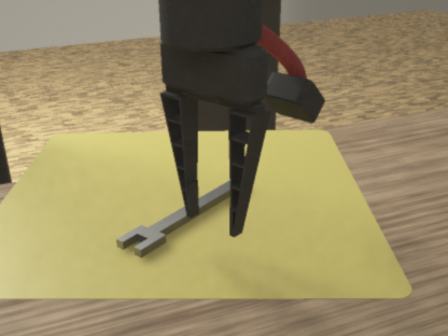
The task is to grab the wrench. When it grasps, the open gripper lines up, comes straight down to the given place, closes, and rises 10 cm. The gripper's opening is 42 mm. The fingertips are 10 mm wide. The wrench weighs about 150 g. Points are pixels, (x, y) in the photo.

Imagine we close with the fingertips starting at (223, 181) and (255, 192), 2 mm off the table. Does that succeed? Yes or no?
Yes
